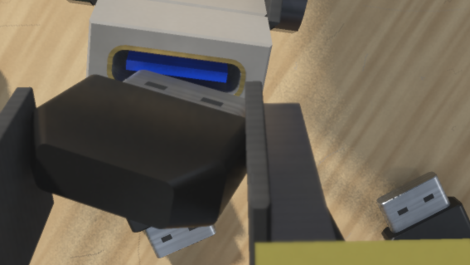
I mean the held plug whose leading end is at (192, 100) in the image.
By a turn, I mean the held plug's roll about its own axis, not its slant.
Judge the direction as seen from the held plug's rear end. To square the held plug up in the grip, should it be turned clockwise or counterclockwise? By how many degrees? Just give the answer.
13 degrees counterclockwise
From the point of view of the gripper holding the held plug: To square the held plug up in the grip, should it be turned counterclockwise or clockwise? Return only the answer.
Counterclockwise
